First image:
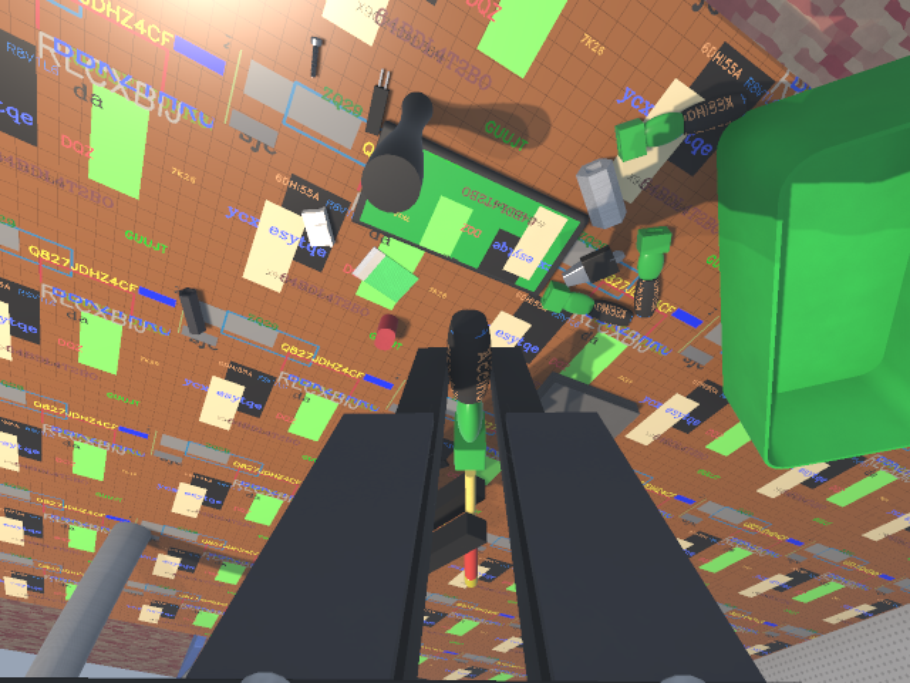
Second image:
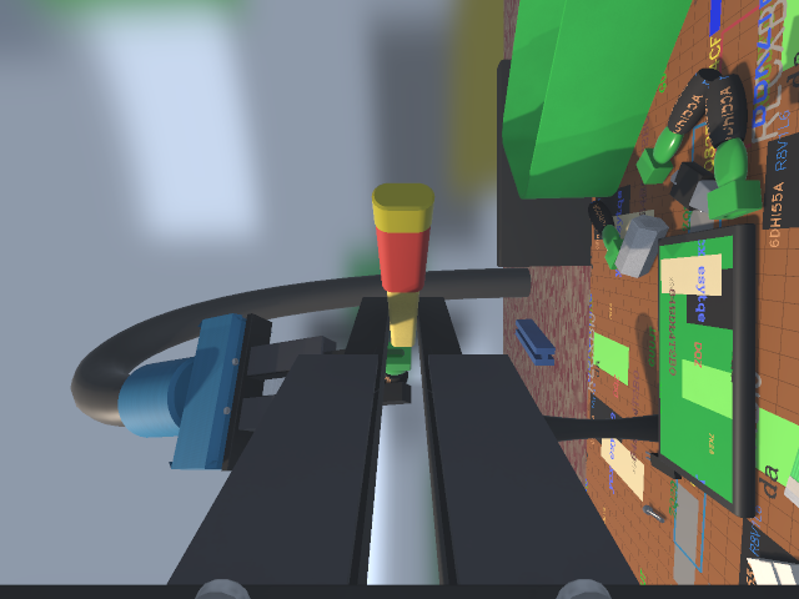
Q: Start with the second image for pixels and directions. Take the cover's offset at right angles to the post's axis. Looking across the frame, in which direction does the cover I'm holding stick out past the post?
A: To the left.
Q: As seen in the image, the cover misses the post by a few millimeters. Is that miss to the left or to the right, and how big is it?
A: To the left, 5.0 mm
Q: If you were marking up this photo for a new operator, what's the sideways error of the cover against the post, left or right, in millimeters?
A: Left, 5.0 mm
